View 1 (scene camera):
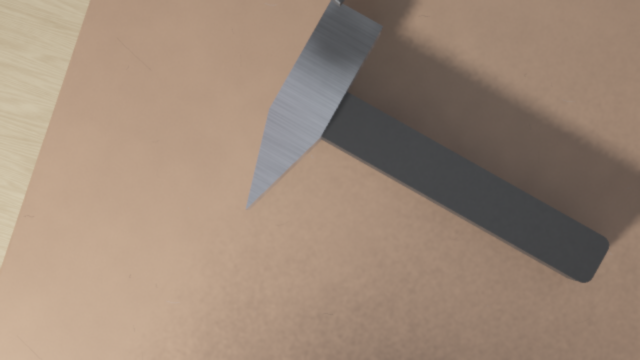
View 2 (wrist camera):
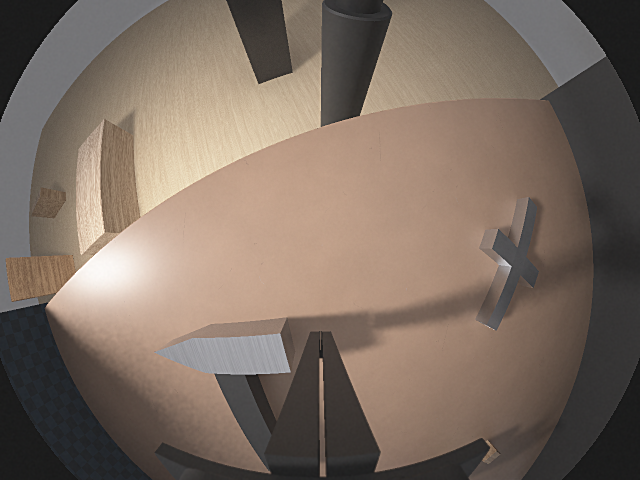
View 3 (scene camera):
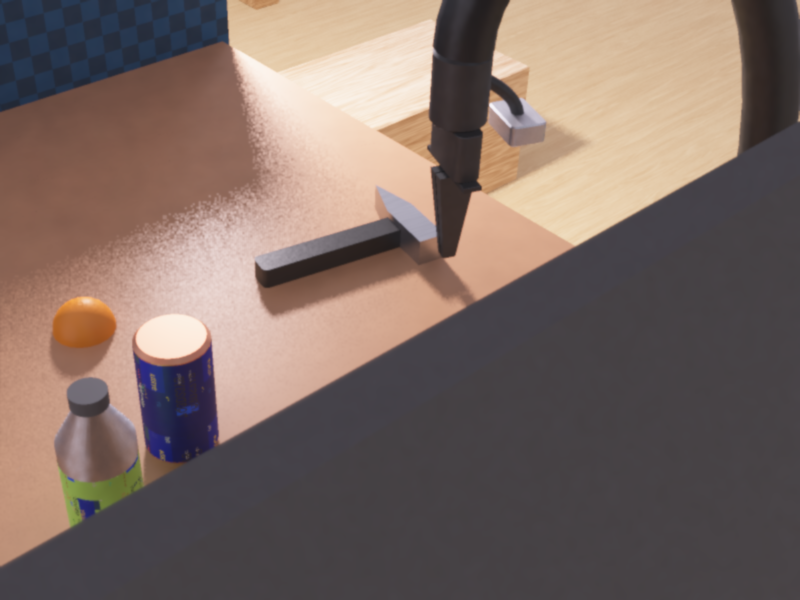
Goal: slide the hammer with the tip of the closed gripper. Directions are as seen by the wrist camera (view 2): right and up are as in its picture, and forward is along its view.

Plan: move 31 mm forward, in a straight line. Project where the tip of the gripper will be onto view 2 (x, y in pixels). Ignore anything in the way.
(320, 323)

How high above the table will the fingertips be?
-8 mm

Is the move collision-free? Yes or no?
No

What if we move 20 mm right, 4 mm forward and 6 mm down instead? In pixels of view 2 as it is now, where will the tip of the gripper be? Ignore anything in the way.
(348, 343)

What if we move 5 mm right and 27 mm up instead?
(328, 304)

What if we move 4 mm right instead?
(325, 339)
